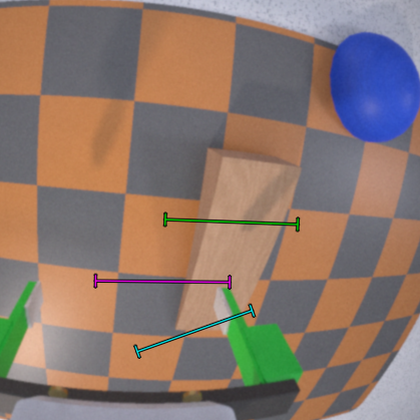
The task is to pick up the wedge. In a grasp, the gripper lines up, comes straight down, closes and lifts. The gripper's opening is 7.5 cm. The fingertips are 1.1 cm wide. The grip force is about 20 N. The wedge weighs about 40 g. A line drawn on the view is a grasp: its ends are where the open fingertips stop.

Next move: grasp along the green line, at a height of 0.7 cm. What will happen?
It's held firmly, and lifts cleanly.
